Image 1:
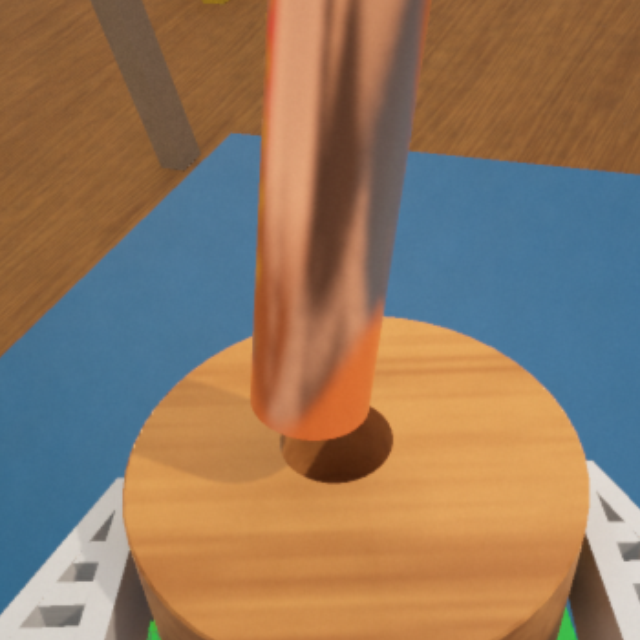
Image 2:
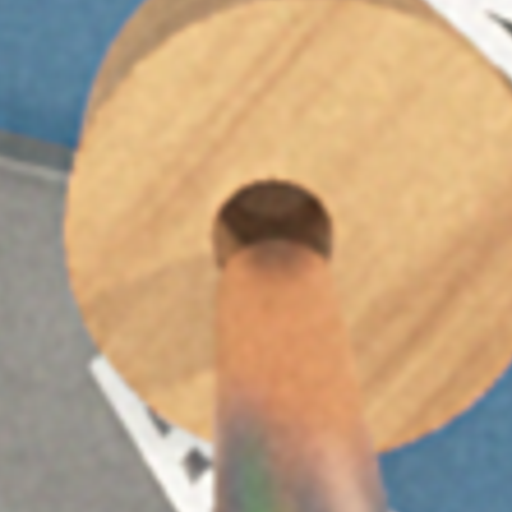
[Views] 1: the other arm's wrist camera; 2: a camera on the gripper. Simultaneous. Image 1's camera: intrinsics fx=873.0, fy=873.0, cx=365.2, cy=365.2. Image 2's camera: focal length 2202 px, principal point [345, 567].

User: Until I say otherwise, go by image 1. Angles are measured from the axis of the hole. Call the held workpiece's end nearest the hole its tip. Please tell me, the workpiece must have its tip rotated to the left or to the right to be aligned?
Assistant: To the right.
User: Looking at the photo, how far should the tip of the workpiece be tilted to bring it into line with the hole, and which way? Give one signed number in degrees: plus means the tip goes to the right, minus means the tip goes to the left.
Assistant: 8°
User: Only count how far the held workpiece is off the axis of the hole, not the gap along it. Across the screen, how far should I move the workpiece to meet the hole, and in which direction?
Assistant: 2.4 mm to the right
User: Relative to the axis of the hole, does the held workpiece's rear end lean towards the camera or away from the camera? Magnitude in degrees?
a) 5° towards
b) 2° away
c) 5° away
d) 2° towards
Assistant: c
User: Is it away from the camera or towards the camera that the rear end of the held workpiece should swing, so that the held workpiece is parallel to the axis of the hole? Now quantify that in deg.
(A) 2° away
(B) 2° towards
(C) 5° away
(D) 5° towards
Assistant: D
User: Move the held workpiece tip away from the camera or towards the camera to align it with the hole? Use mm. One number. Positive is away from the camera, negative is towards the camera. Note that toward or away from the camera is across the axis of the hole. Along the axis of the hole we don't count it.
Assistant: 2.2
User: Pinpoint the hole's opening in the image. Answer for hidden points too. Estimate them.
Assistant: [336, 439]
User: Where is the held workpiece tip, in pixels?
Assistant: [310, 399]
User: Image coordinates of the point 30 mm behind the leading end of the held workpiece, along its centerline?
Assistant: [338, 109]
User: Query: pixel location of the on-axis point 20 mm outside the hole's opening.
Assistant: [328, 294]
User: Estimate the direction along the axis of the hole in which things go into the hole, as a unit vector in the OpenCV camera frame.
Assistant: [0.01, 0.73, 0.68]
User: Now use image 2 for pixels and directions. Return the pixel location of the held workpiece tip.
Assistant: [276, 301]
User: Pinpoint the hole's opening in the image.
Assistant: [272, 238]
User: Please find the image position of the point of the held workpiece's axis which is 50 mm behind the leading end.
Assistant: [292, 446]
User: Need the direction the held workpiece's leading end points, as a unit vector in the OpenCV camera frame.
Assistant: [-0.05, -0.33, 0.94]
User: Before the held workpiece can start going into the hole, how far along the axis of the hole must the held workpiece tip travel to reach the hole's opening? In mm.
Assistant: 8.6 mm
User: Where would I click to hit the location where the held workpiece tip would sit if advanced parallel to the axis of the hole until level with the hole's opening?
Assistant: [275, 269]
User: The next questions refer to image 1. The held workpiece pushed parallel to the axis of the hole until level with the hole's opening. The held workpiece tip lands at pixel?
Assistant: [314, 456]
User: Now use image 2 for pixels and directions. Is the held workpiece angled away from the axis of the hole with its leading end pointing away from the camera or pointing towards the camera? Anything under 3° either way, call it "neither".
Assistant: away
